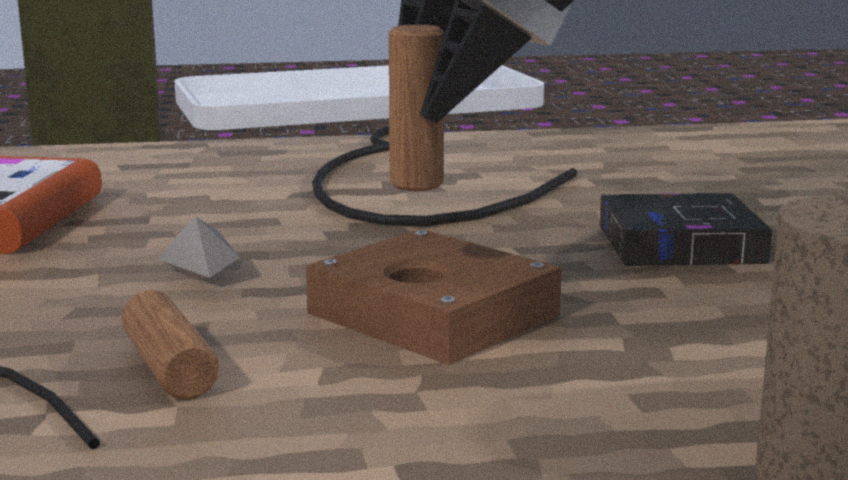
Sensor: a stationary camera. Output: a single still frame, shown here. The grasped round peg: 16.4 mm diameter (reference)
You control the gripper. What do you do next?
It's lined up and straight, so guide it straight in.
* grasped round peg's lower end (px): (416, 185)
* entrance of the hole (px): (416, 271)
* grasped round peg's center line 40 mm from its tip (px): (416, 53)
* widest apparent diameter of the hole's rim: 55 px
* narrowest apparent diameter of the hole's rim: 18 px
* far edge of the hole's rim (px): (416, 262)
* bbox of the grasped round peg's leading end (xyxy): [394, 179, 439, 191]
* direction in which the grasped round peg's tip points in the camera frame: [0.00, 0.95, 0.30]
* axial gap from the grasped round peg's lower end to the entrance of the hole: 28 mm
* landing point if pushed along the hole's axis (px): (416, 271)
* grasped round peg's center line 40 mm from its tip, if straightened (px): (416, 53)
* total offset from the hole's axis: 0 mm
